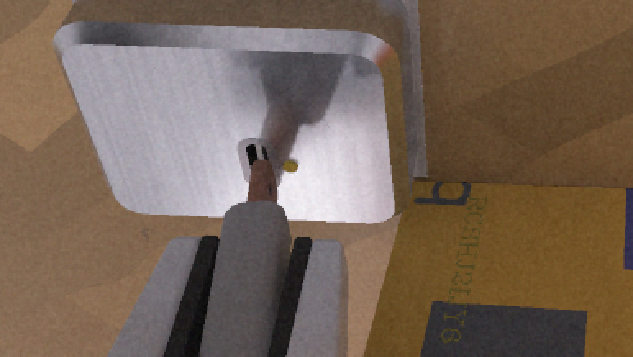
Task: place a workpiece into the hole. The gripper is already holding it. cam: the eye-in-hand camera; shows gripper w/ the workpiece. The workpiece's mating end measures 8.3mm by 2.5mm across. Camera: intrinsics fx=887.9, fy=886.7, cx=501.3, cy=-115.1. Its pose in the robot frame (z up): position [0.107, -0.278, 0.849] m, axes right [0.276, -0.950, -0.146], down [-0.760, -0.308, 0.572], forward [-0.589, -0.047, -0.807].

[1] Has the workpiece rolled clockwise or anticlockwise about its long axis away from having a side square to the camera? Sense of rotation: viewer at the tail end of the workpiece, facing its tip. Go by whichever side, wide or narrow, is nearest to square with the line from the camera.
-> anticlockwise
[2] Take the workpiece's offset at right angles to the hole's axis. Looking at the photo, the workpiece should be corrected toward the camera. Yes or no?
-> Yes
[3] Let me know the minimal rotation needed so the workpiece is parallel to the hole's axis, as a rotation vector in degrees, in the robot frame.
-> [-7, -2, 0]
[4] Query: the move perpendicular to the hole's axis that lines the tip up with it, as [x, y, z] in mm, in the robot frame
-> [0.9, 1.2, 0.1]
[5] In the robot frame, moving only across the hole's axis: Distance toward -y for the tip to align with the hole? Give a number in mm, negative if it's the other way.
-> -1.2
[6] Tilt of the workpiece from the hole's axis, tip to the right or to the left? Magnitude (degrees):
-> 7° left
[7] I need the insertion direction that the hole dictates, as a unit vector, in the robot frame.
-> [-0.03, 0.10, -0.99]
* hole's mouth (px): (259, 164)
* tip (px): (265, 177)
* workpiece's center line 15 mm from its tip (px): (250, 284)
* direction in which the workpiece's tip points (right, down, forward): [-0.10, -0.58, 0.81]
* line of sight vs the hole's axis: 55°
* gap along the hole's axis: 1.2 mm
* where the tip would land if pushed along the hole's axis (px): (268, 170)
